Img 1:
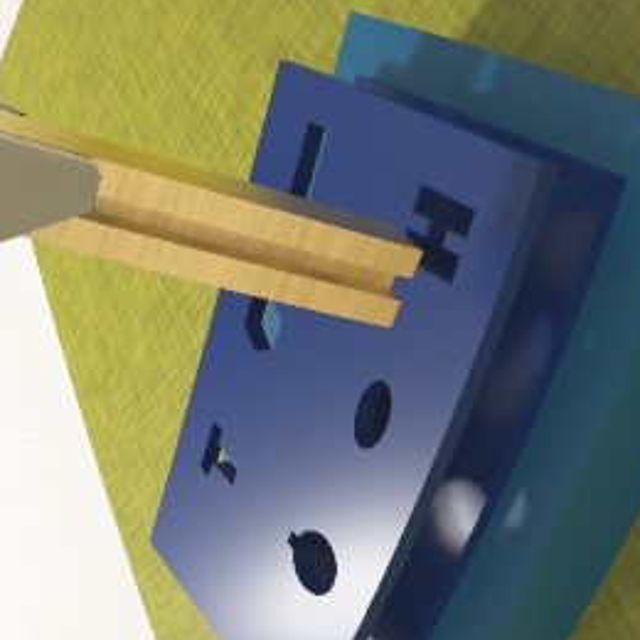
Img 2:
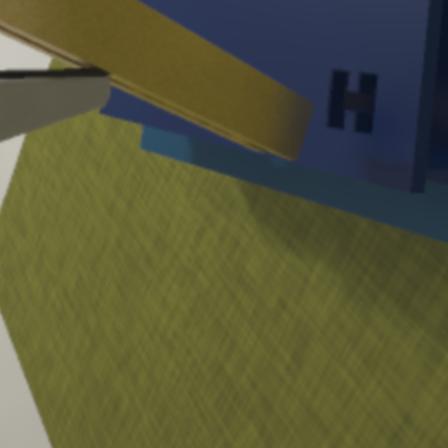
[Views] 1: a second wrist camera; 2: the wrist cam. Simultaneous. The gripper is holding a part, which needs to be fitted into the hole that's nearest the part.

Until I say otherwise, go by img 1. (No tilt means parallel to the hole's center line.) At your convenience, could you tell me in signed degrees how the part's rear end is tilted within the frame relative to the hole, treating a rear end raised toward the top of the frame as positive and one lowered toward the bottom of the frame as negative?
+11.5°
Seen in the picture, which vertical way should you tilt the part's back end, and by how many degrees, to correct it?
Down, 11.5°
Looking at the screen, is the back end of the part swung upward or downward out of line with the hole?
upward
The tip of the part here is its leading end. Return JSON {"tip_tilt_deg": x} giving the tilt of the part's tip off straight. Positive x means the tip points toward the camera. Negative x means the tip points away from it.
{"tip_tilt_deg": 13.8}
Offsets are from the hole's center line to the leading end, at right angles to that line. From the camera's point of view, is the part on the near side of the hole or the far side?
The near side.
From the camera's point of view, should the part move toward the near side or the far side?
Toward the far side.
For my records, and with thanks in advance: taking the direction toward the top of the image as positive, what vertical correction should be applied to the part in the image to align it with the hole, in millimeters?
+5.9 mm
